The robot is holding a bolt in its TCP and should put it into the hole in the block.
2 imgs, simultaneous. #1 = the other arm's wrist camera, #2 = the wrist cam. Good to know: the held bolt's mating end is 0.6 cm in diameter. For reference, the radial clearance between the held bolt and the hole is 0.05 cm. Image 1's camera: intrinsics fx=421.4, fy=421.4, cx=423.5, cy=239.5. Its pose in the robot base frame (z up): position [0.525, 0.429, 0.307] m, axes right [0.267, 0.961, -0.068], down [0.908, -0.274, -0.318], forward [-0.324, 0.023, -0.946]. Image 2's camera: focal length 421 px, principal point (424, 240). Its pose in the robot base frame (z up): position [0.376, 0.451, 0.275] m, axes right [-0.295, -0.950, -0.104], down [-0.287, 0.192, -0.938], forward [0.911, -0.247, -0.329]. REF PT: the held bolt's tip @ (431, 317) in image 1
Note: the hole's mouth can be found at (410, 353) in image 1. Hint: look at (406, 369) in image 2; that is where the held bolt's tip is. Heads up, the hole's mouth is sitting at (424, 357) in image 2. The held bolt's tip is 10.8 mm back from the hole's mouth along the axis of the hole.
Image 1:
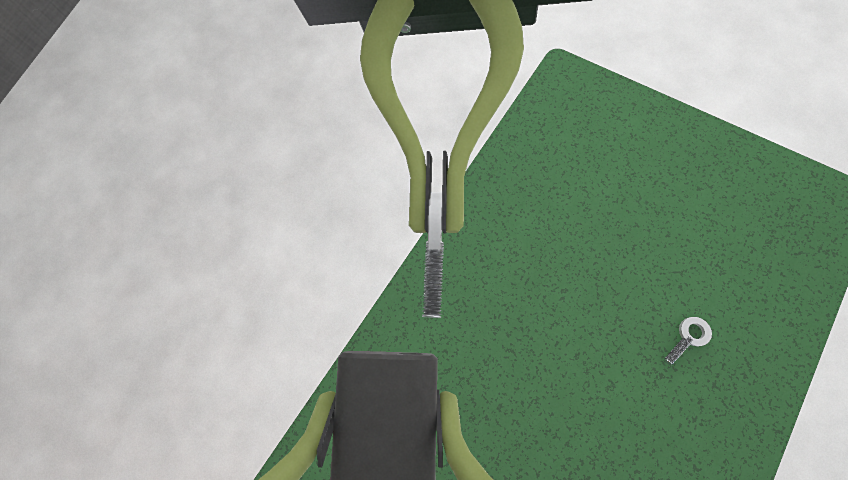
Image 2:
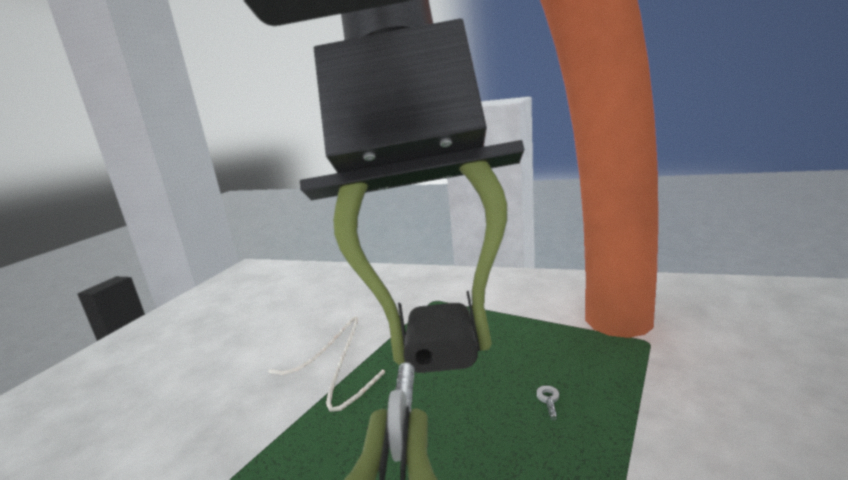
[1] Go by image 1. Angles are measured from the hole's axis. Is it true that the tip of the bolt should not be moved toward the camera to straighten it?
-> Yes
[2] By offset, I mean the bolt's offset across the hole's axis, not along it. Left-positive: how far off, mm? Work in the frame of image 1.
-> -6.0 mm
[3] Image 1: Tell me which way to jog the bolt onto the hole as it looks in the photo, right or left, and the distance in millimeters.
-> Left, 6.0 millimeters
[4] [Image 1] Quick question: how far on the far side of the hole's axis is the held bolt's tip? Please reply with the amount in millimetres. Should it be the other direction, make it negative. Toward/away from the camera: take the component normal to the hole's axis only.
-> -1.9
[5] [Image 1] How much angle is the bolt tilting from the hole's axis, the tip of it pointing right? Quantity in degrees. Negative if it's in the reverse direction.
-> -1
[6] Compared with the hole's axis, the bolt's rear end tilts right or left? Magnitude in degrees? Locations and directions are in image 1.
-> Right, 1°
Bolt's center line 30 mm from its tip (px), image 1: (435, 221)
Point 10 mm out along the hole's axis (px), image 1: (411, 319)
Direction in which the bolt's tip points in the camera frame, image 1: [-0.05, 0.97, -0.25]
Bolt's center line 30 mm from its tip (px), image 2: (399, 425)
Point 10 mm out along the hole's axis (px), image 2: (423, 370)
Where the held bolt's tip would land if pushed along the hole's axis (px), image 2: (408, 355)
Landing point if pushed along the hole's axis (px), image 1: (430, 354)
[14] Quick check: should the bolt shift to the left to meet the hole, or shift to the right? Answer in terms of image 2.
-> It should shift to the right.
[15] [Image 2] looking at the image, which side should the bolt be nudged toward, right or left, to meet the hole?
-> right
